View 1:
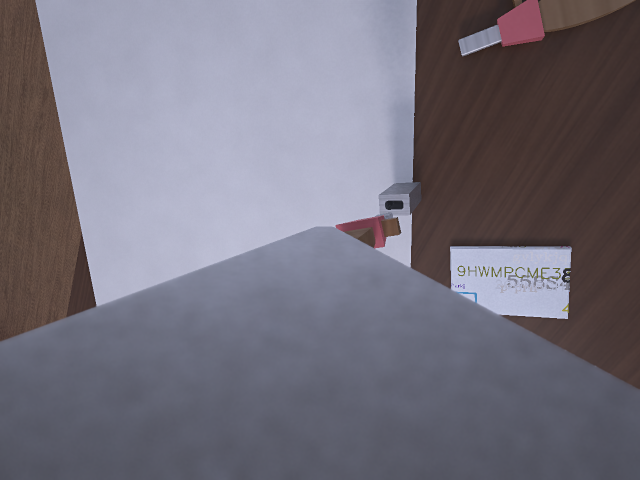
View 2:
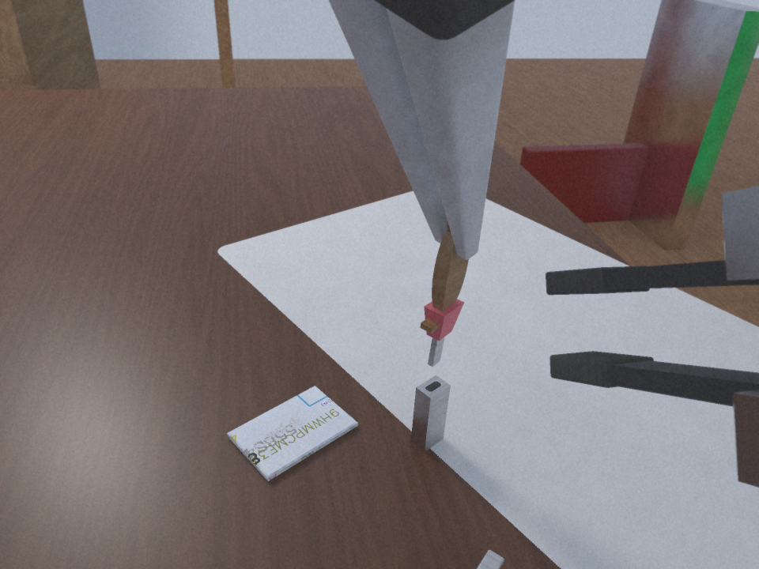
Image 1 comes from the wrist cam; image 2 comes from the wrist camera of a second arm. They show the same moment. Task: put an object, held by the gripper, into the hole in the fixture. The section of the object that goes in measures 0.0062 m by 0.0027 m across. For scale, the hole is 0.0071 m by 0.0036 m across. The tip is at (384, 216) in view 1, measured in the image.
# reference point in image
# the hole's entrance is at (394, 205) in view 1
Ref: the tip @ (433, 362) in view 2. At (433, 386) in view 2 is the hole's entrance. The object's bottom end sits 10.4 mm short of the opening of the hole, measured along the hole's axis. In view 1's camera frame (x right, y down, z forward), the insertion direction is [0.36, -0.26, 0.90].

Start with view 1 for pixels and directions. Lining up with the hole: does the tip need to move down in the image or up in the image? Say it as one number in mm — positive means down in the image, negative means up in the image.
-2.4
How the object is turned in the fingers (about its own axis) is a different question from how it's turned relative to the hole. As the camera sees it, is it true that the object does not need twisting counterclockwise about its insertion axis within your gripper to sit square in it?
Yes
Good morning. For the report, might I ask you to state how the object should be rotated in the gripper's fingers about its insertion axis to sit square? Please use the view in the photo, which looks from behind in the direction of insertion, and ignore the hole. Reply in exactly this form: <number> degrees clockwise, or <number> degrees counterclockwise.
15 degrees clockwise
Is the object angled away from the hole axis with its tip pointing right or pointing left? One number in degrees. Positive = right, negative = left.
+4
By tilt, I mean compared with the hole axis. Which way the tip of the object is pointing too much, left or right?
It points too much to the right.
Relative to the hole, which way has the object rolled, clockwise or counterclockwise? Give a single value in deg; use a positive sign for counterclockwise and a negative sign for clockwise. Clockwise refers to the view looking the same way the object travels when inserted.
+9
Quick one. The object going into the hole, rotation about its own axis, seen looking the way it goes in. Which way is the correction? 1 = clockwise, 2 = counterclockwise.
1
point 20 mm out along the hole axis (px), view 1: (382, 216)
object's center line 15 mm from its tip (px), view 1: (372, 226)
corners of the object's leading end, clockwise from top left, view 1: (376, 214), (392, 211), (393, 219), (377, 221)
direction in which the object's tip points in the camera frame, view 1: [0.42, -0.25, 0.87]
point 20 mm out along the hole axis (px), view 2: (437, 347)
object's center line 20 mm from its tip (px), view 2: (441, 320)
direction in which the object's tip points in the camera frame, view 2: [-0.10, 0.86, 0.50]
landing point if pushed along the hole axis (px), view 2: (431, 382)
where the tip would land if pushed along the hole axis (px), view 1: (390, 210)
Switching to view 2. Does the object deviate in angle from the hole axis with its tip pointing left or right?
left
